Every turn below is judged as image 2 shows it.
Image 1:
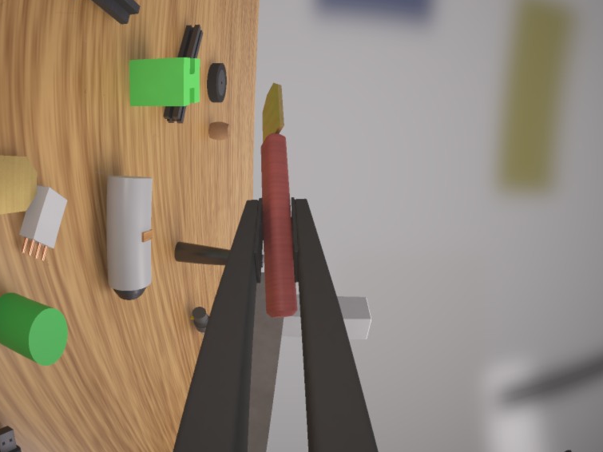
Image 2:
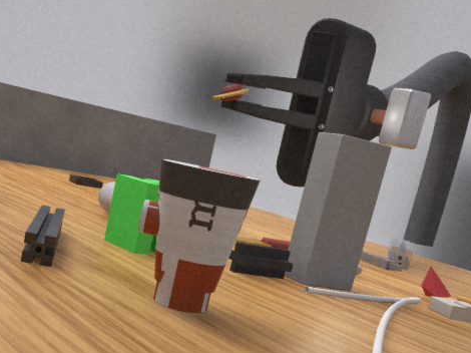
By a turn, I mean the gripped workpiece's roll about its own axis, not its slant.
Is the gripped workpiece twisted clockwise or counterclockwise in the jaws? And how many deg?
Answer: counterclockwise, 22°
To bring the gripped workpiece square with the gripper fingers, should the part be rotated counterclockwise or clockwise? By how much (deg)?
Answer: clockwise, 22°
